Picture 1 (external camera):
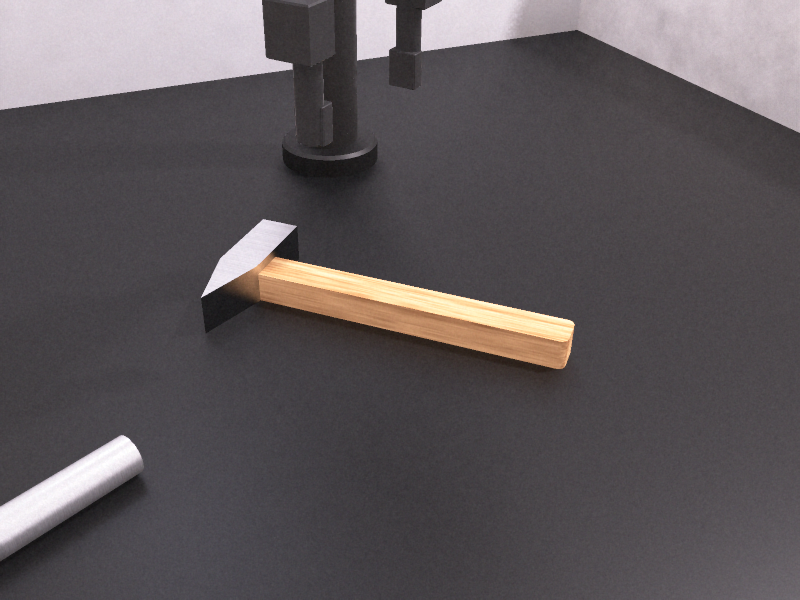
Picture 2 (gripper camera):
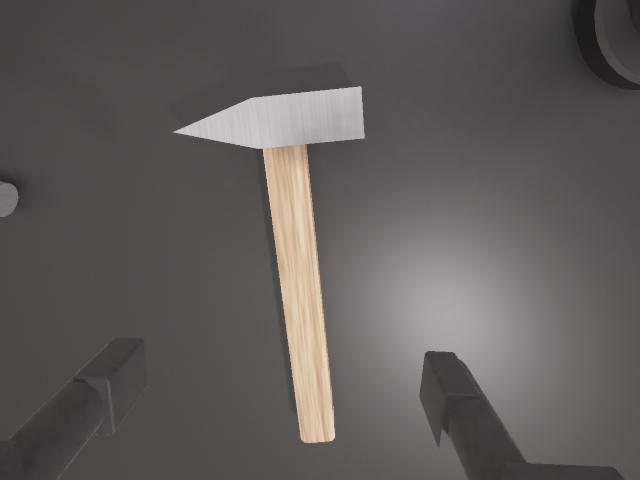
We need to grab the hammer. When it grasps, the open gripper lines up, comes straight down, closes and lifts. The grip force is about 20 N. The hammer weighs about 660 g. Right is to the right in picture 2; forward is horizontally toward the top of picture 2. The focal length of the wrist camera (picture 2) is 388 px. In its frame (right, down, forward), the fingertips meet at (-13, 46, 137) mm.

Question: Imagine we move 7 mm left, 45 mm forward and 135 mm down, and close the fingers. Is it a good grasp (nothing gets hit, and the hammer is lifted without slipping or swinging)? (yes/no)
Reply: no

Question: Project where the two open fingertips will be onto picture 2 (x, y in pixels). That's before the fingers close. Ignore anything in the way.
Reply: (218, 186) and (365, 193)

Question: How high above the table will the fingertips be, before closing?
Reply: 13 mm

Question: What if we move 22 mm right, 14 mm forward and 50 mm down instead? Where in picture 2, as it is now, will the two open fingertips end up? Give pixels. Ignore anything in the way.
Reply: (237, 276) and (445, 286)

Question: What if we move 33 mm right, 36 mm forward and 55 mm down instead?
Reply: (260, 228) and (468, 237)
